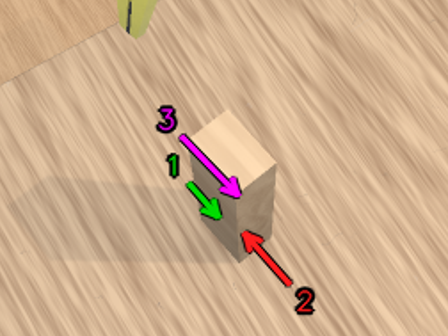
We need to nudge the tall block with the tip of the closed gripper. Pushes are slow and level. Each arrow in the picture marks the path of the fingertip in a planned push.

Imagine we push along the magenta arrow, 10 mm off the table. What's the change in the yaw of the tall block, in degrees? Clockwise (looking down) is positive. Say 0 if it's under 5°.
19
